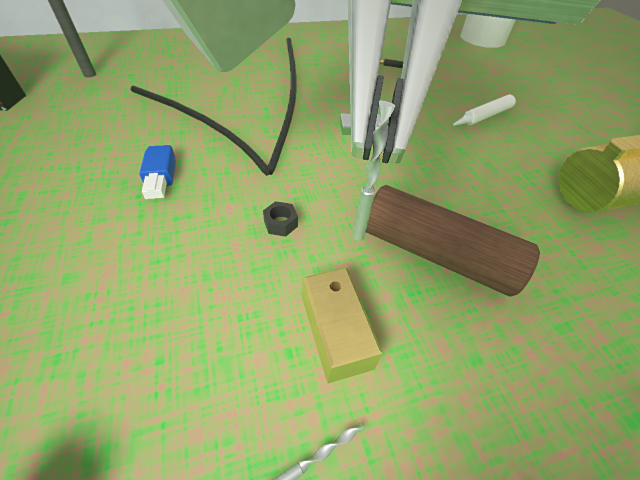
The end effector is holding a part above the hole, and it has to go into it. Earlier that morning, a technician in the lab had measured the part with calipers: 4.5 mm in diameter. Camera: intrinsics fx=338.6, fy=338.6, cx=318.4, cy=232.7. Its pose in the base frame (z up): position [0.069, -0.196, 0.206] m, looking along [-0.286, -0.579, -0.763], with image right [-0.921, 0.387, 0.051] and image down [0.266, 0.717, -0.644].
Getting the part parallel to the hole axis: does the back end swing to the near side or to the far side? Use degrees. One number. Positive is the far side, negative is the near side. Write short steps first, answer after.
If it were straight, the part would be seen about 41° from end-on
It's seen about 41° from end-on
Its back end leans 41 - 41 = 0°
So: 0

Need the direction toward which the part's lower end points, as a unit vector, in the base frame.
[0.00, 0.00, -1.00]

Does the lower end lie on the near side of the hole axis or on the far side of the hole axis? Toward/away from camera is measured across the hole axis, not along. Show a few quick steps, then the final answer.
Lower end at x=358, y=236, hole at x=335, y=286
Gap along the axis ≈ 44.1 mm
Pushed straight in, it lands at x=345, y=296
Its miss has a component of 7.8 px to the near side
Scale that way ≈ 1.82 px/mm
Offset = 7.8 / 1.82 = 4.3 mm
So: near side

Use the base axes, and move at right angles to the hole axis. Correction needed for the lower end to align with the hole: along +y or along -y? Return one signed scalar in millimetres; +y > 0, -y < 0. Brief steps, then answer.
Move right ≈ -5.4 mm, along [-0.82, 0.57, 0.00]
Move to the far side ≈ 4.3 mm, along [-0.57, -0.82, 0.00]
y: -5.4 × 0.57 + 4.3 × -0.82 = -6.6 mm
So: -6.6

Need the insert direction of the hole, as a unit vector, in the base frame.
[0.00, 0.00, -1.00]

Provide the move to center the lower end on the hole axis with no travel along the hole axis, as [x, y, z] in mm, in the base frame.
[2.0, -6.6, 0.0]

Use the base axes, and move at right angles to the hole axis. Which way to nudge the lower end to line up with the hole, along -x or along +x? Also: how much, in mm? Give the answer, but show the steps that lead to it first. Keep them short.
Move right ≈ -5.4 mm, along [-0.82, 0.57, 0.00]
Move to the far side ≈ 4.3 mm, along [-0.57, -0.82, 0.00]
x: -5.4 × -0.82 + 4.3 × -0.57 = 2.0 mm
So: +x, 2.0 mm
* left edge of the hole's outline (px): x=329, y=285
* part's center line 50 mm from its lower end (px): x=384, y=114
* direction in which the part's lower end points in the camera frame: [-0.05, 0.64, 0.76]
